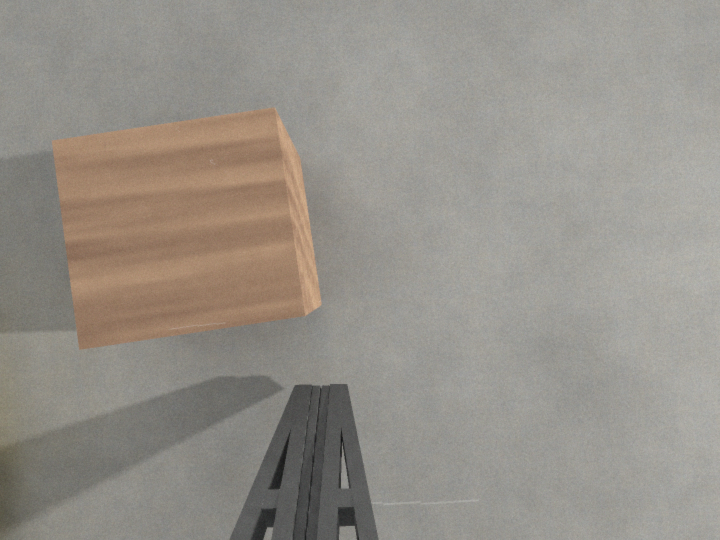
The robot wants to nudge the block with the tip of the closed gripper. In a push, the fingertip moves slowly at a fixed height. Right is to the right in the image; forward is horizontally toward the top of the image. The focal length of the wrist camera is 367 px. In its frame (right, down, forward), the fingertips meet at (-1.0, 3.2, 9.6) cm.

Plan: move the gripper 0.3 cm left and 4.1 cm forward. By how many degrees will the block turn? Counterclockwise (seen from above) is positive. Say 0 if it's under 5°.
29

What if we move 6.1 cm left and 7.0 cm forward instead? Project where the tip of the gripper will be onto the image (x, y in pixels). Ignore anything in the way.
(92, 127)
